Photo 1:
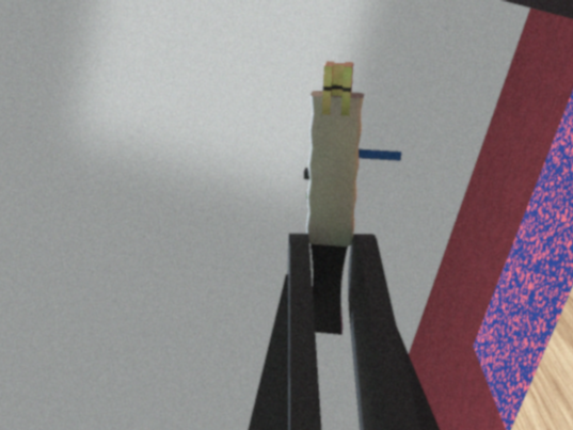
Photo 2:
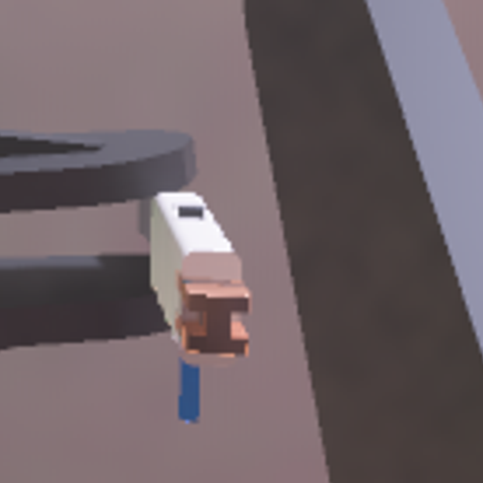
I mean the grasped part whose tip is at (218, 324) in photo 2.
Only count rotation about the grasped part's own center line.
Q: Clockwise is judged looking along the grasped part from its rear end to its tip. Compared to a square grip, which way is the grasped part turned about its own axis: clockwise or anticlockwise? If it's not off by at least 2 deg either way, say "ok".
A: anticlockwise

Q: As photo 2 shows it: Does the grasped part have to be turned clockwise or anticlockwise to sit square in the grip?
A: anticlockwise
